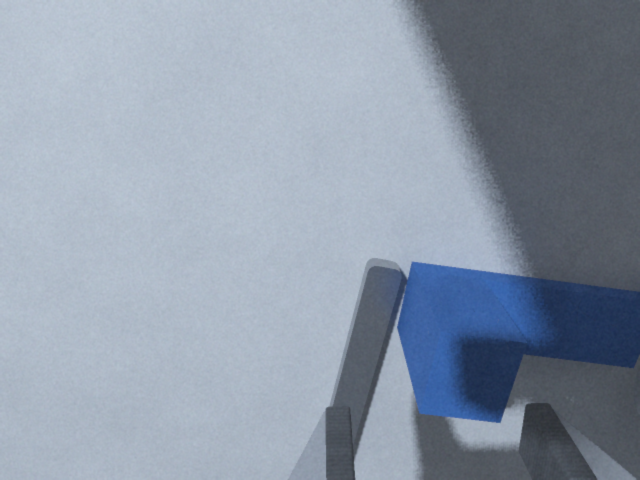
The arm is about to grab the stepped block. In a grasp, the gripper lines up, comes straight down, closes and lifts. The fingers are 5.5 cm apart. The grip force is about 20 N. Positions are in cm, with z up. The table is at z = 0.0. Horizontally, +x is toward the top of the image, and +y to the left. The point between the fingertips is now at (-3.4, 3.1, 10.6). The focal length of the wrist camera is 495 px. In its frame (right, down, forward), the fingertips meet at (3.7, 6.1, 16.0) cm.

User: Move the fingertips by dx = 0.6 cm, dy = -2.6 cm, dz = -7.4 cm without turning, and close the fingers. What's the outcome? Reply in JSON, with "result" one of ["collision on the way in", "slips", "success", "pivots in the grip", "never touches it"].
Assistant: {"result": "success"}
